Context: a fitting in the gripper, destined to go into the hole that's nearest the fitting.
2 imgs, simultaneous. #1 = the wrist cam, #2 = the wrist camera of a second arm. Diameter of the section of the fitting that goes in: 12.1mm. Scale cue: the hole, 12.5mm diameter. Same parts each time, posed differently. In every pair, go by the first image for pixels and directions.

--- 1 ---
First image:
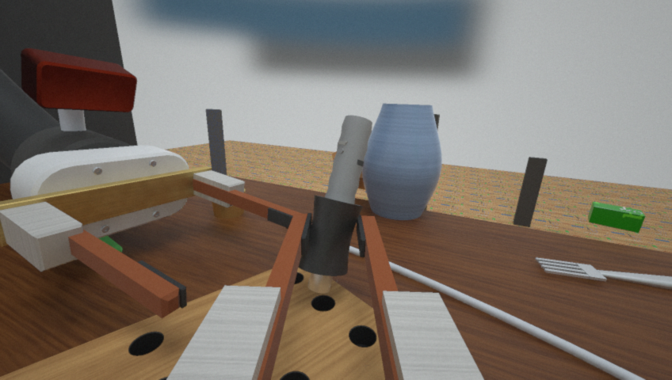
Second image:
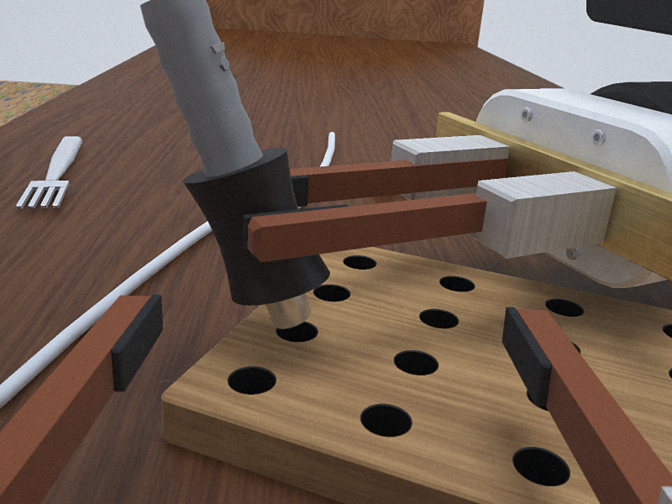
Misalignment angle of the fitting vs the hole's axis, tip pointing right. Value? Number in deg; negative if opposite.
-12
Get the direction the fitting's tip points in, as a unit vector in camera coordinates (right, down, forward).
[-0.23, 0.97, -0.02]

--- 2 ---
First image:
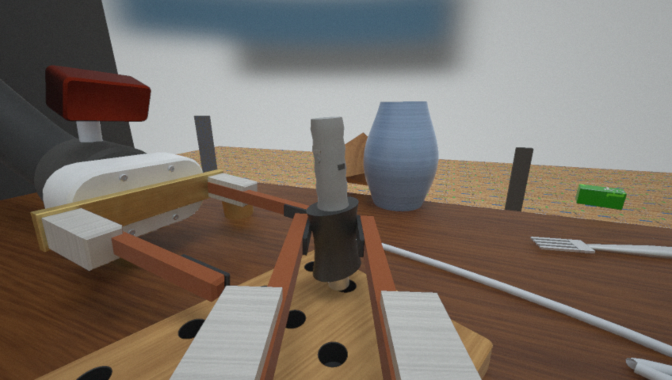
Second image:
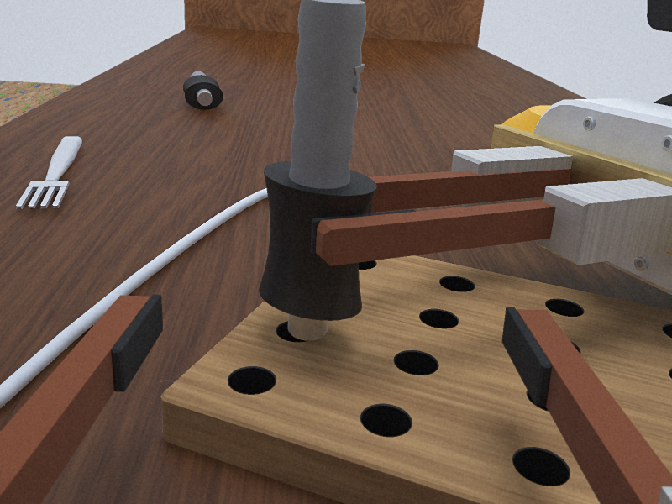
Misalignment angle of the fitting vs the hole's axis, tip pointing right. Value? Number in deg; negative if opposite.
3
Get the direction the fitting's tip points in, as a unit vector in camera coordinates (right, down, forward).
[0.07, 0.95, 0.30]

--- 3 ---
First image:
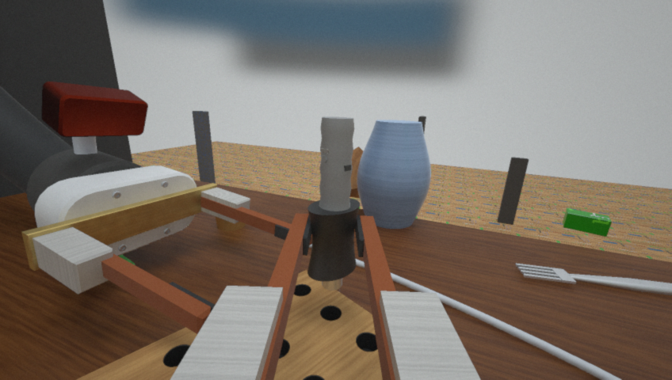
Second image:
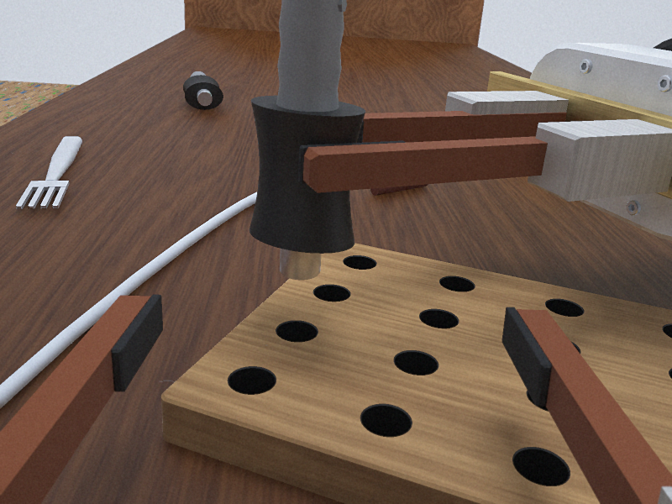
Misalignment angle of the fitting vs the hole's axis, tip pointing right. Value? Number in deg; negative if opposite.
0
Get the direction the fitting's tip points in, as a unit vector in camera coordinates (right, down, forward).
[-0.03, 0.95, 0.30]

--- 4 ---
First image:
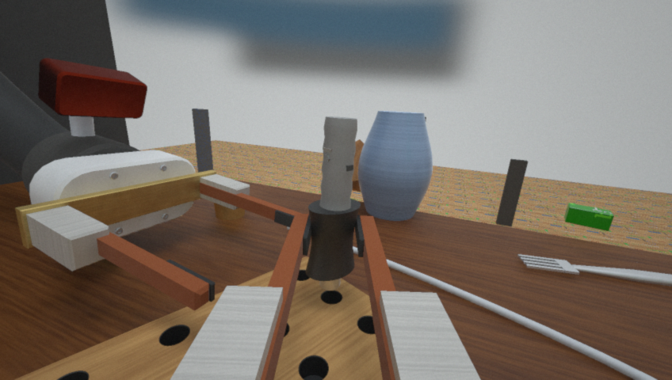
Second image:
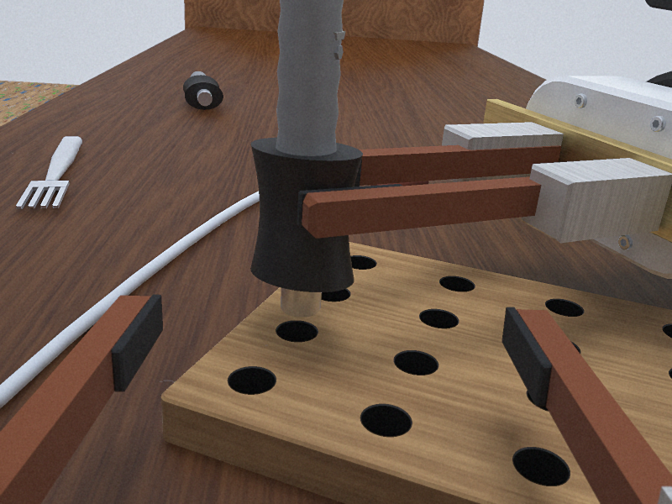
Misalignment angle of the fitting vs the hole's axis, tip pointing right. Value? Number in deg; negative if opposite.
-1
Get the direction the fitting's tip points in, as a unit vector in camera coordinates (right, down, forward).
[-0.07, 0.95, 0.29]
